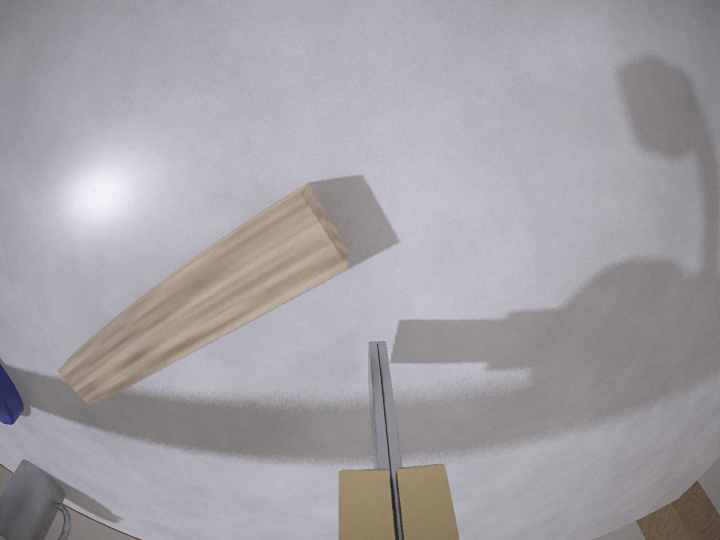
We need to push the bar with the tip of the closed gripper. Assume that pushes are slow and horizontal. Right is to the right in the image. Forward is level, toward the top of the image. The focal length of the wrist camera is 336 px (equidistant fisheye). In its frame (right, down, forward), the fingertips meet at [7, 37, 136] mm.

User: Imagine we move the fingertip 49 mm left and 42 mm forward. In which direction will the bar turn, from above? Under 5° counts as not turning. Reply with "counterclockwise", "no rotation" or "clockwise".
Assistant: counterclockwise

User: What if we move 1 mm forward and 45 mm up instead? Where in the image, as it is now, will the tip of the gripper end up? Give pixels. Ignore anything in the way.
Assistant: [386, 447]

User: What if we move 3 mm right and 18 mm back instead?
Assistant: [382, 390]
